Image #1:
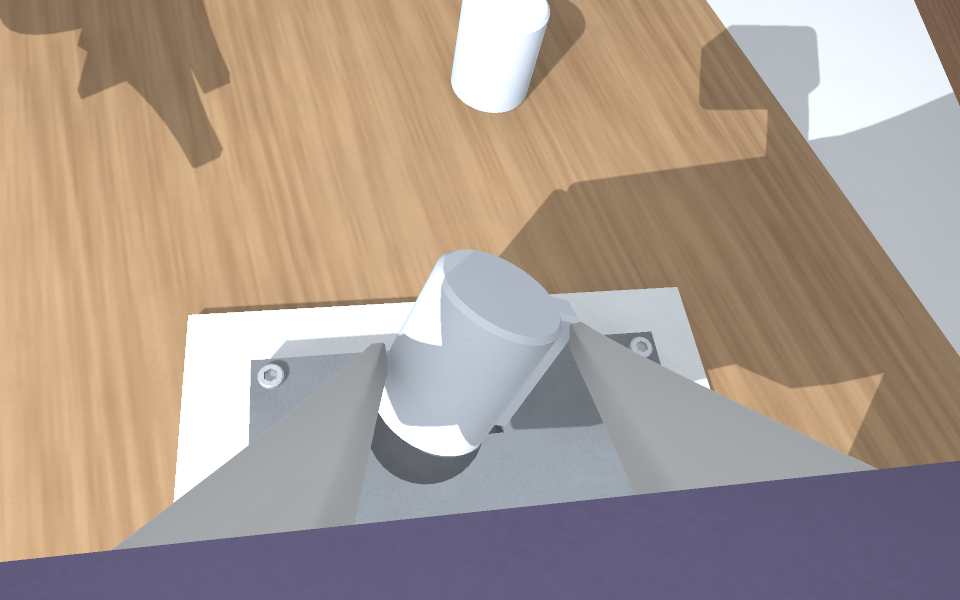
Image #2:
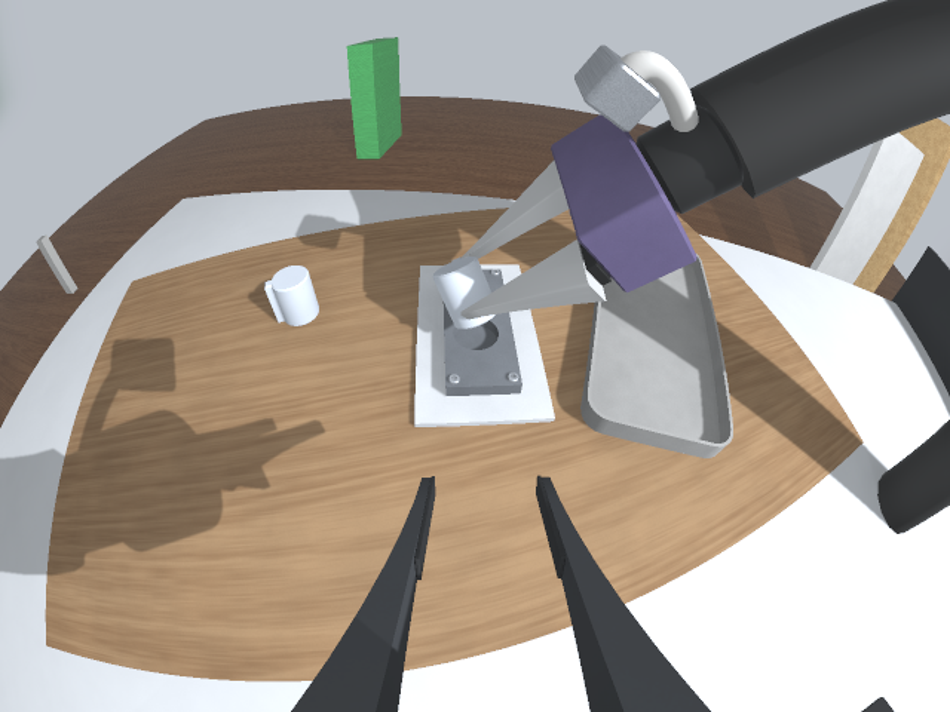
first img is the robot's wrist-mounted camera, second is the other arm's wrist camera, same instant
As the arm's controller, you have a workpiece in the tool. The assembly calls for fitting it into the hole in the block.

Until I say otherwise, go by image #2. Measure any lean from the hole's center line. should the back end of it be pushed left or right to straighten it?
right
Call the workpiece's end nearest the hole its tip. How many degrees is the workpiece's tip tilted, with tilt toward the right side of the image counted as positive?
25°
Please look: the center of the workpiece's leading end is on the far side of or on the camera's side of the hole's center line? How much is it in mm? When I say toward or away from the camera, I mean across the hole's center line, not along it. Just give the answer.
0.3 mm to the camera's side
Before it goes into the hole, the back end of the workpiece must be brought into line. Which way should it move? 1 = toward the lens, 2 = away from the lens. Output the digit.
1
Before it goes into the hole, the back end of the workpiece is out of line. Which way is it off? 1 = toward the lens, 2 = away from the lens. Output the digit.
2
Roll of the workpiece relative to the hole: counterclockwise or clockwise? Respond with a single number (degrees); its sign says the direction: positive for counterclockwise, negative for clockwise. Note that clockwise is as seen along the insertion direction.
-1
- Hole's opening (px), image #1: x=426, y=423
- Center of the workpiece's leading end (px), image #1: x=429, y=407
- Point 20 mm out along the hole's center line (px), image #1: x=432, y=401
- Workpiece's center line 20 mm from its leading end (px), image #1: x=464, y=351
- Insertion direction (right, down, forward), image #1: [-0.15, 0.45, 0.88]
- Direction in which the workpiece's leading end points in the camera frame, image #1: [-0.45, 0.74, 0.50]
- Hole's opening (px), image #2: x=475, y=332
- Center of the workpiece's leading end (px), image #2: x=476, y=318
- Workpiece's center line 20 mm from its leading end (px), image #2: x=465, y=292
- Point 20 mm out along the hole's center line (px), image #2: x=477, y=312
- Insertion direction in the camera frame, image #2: [-0.04, 0.64, 0.77]
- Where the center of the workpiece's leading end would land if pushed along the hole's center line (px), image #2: x=475, y=333
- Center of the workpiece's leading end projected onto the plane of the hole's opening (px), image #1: x=424, y=423
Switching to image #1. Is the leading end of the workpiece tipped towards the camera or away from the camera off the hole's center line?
Towards
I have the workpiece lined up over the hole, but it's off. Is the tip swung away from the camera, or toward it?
Toward the camera.
